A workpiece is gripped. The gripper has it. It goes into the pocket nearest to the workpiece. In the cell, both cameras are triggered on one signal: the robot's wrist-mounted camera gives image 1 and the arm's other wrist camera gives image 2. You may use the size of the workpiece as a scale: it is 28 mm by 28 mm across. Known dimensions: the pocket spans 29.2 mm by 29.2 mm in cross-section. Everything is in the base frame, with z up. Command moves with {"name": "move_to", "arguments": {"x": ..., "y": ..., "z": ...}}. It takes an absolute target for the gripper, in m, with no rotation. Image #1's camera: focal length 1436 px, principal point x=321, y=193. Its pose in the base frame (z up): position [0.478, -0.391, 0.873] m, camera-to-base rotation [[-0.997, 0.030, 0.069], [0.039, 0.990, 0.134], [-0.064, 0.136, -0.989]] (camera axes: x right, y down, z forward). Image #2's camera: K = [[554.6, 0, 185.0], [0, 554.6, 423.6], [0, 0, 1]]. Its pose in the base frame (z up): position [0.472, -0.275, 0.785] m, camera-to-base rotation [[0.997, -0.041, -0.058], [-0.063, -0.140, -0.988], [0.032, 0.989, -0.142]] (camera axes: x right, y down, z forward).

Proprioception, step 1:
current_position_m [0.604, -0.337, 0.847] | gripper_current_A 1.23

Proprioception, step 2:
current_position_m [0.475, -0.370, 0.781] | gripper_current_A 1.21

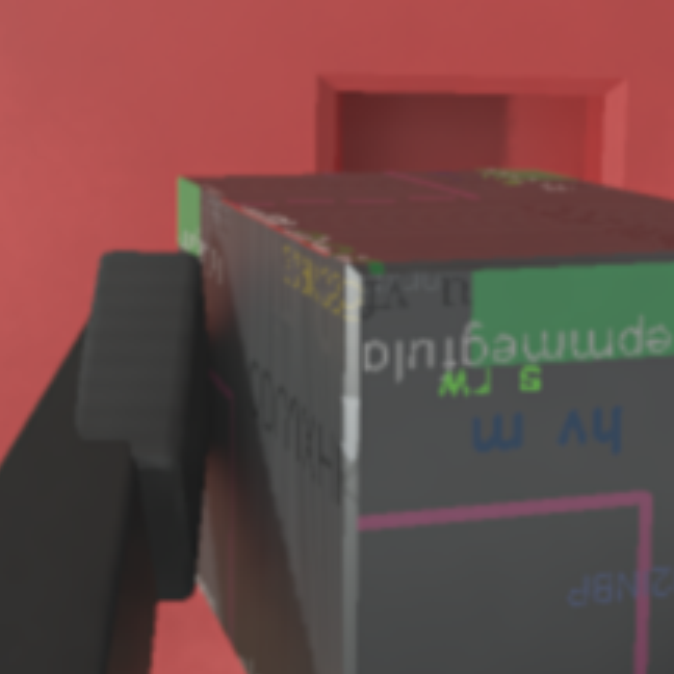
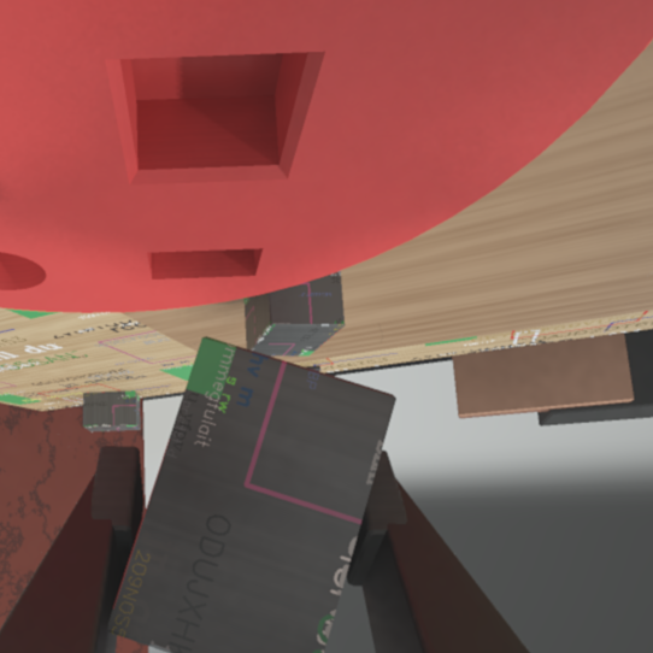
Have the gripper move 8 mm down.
{"name": "move_to", "arguments": {"x": 0.475, "y": -0.370, "z": 0.773}}

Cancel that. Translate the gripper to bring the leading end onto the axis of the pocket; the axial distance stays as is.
{"name": "move_to", "arguments": {"x": 0.465, "y": -0.372, "z": 0.781}}
